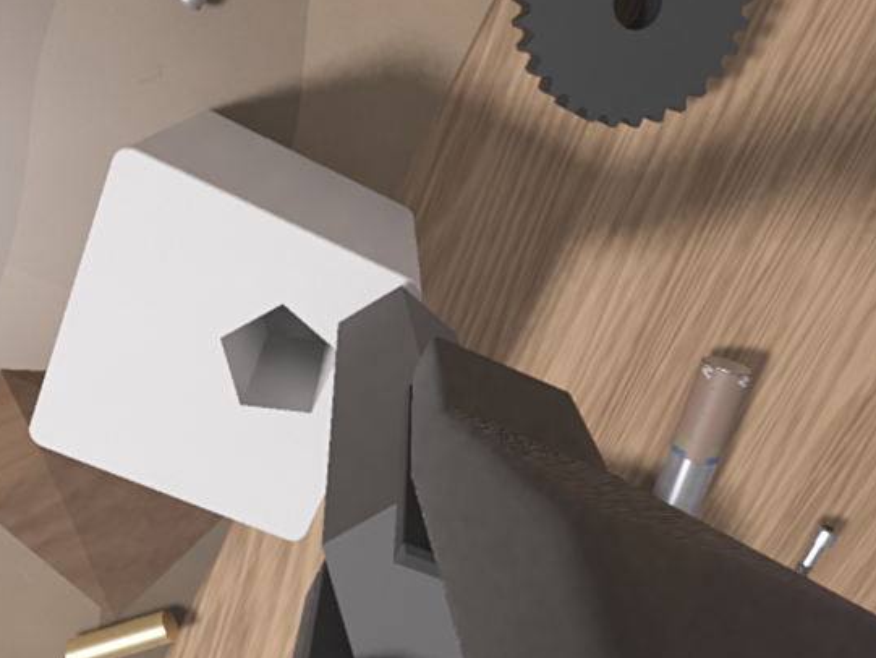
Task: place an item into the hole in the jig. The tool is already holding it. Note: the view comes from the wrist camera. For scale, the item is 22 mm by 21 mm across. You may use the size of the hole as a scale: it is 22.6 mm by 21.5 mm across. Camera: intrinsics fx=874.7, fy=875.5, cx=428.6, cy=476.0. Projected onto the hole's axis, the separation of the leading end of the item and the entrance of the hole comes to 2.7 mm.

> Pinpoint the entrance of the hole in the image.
(278, 363)

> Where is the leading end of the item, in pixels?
(395, 346)

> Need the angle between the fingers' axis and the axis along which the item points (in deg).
10 degrees

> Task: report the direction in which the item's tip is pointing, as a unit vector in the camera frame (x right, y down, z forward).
[-0.08, -0.39, 0.92]

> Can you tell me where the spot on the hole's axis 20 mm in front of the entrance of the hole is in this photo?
(265, 404)

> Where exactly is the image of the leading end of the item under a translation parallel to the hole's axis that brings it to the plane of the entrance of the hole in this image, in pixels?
(395, 342)

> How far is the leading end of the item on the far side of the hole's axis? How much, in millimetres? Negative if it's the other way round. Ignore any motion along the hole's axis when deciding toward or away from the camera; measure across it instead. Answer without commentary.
-8.4

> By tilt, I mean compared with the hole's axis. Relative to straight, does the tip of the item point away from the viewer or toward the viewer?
away

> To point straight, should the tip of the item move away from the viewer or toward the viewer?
toward

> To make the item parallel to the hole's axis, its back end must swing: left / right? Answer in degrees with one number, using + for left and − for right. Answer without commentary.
1

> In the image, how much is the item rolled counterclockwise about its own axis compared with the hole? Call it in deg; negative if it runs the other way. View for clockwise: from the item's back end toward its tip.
2
